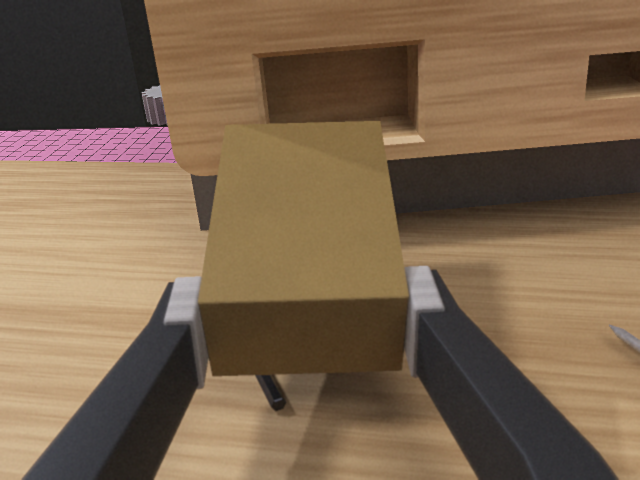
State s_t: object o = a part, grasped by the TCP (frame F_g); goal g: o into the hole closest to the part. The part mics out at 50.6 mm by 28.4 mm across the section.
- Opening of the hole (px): x=341, y=99
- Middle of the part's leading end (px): x=304, y=158
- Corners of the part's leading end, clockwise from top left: x=225, y=124, x=380, y=120, x=377, y=189, x=234, y=193
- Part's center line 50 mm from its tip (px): x=305, y=257
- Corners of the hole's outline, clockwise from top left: x=258, y=59, x=418, y=45, x=419, y=136, x=268, y=149
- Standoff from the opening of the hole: 15.6 mm
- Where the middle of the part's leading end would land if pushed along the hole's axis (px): x=303, y=142
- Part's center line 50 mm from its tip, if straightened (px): x=308, y=224
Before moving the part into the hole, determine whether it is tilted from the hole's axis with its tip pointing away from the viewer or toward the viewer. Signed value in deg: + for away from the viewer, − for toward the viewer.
-13
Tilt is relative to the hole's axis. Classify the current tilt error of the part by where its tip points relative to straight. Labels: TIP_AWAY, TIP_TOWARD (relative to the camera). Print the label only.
TIP_TOWARD
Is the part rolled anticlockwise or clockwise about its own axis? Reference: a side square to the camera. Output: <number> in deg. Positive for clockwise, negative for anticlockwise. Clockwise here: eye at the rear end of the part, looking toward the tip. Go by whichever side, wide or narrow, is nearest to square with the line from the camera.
-2
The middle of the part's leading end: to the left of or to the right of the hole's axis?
Left
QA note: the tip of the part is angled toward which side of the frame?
Right
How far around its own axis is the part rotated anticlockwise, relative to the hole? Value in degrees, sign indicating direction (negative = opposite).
-3
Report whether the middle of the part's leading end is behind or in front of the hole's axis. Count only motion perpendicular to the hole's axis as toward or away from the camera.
Behind
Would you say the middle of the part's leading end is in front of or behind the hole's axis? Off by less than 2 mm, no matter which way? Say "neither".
Behind
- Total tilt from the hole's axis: 13 degrees
